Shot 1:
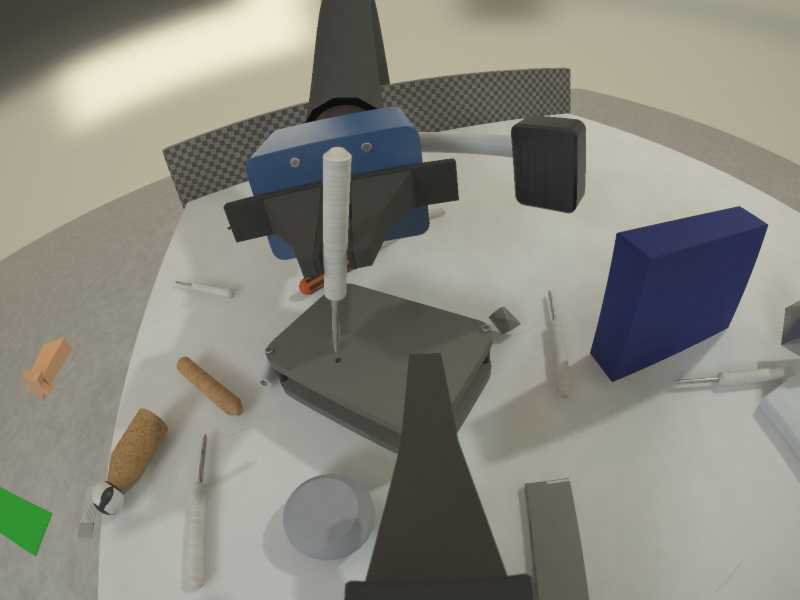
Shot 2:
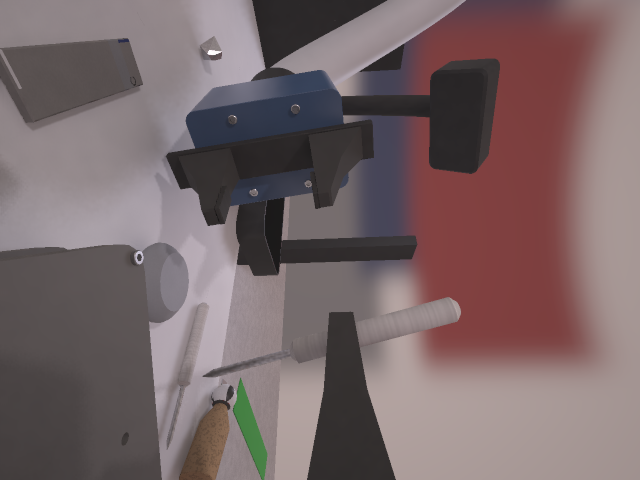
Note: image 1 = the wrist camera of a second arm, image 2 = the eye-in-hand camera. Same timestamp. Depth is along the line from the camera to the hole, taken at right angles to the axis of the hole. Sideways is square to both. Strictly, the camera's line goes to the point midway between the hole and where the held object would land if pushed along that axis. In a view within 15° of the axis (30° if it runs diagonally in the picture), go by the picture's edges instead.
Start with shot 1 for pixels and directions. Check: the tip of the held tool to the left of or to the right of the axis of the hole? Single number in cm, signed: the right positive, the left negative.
0.0
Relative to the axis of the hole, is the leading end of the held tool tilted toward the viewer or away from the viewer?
away
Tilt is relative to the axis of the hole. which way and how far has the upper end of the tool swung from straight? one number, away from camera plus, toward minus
-11°
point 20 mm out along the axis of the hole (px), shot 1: (328, 332)
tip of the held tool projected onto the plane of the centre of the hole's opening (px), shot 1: (347, 385)
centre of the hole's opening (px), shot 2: (125, 438)
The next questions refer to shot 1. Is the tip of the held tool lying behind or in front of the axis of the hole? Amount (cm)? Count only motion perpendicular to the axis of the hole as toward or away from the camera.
in front, 1.9 cm
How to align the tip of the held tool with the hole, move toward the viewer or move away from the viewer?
away
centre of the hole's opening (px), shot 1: (337, 360)
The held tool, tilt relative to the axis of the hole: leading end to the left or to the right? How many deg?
left, 11 deg
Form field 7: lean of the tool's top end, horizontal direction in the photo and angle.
Right, 11°
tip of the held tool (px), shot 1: (336, 352)
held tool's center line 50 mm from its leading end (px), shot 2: (332, 341)
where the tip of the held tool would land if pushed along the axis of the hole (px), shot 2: (140, 377)
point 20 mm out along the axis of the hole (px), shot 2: (183, 438)
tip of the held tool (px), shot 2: (202, 376)
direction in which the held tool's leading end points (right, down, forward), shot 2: [-0.95, 0.29, 0.10]
